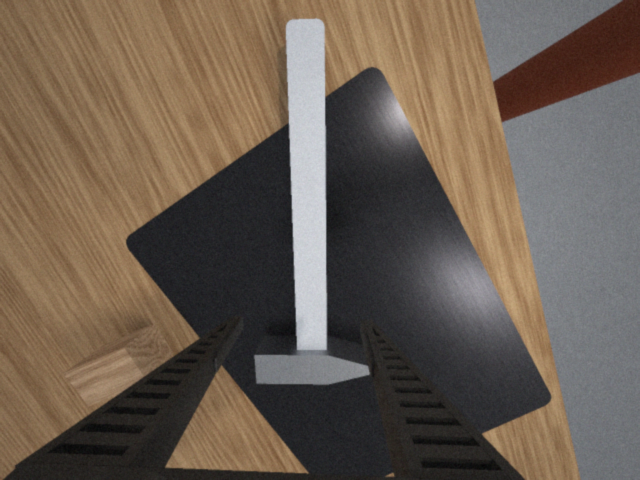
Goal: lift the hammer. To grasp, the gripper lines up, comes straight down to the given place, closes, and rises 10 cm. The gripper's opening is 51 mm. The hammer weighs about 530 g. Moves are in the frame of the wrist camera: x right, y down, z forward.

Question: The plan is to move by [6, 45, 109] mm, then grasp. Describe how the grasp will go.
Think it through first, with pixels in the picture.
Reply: Open fingertips: [288, 331] and [346, 333]
Their height above the table: 5 mm
Way in: clear.
The fingers overlap it by 15 mm from their tips.
Width at the pads: 24 mm
Once gripped, the pads press on it head-on.
Weight: about 530 g
Center of mass: [308, 341], 5 mm horizontally from the middle of where it's gripped
The pads can hold that.
Answer: It's held firmly, and lifts cleanly.
